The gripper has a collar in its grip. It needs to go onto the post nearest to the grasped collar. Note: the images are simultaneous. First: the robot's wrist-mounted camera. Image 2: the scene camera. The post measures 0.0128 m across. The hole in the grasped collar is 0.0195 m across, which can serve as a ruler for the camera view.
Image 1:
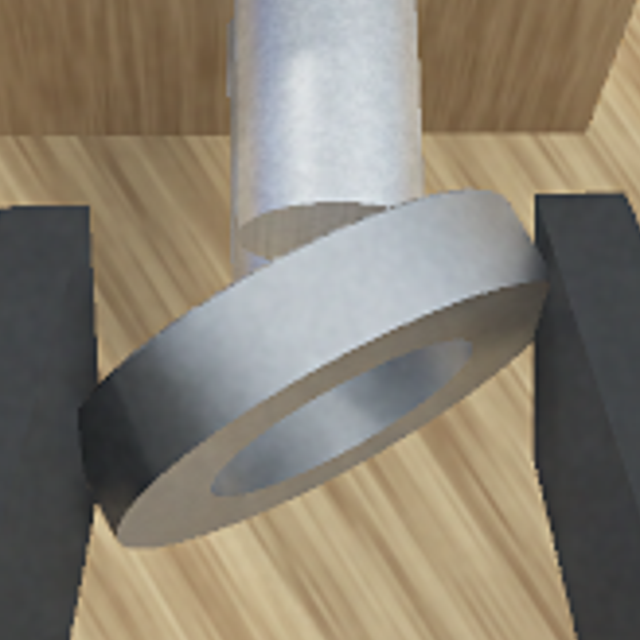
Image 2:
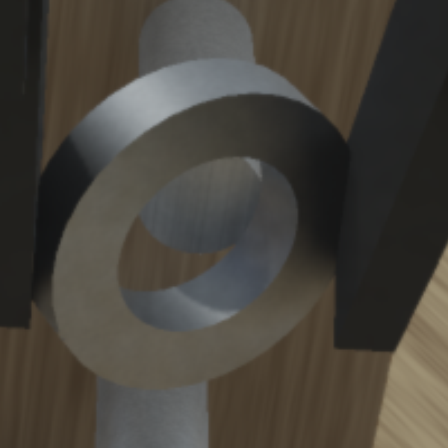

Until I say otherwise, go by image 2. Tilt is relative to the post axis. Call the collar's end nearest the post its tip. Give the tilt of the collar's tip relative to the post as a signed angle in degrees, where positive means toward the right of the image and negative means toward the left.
-27°
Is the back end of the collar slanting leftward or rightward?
It slants rightward.
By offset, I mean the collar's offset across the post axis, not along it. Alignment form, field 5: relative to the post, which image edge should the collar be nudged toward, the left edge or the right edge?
Right edge
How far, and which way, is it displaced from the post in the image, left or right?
2.6 mm left
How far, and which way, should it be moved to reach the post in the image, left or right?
2.6 mm right
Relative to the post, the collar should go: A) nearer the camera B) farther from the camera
B
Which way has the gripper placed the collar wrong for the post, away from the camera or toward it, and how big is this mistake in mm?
Toward the camera, 3.7 mm.
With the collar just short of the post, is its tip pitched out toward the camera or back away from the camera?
Out toward the camera
